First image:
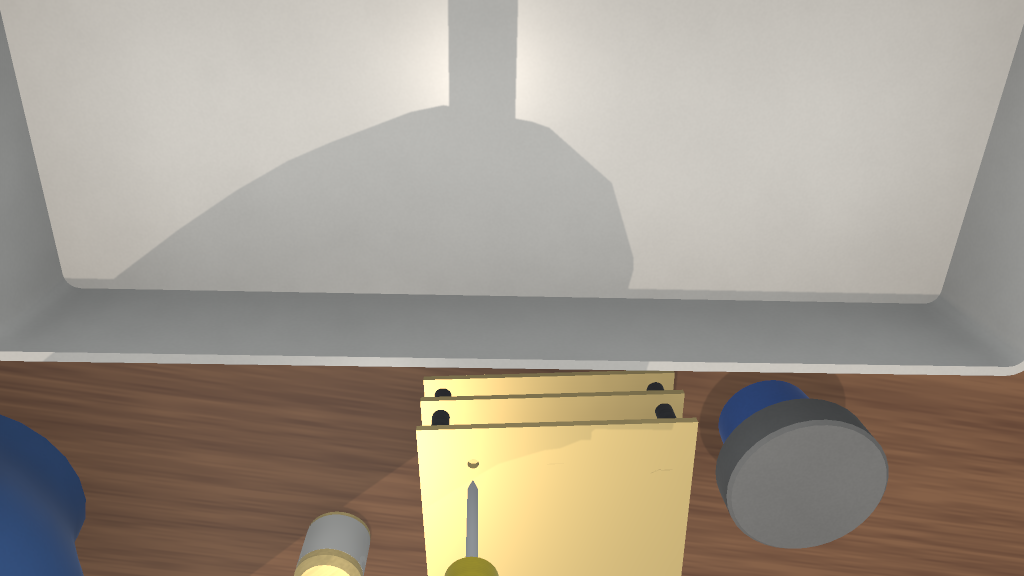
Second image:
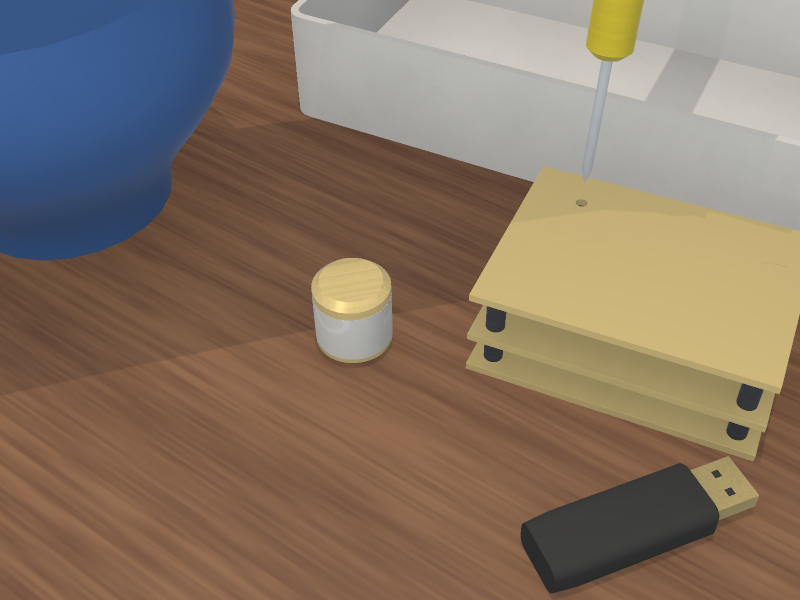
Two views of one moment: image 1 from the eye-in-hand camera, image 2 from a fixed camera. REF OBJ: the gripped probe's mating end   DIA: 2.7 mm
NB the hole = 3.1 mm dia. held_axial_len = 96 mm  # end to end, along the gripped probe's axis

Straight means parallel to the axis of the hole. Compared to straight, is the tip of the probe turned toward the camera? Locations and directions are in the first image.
No
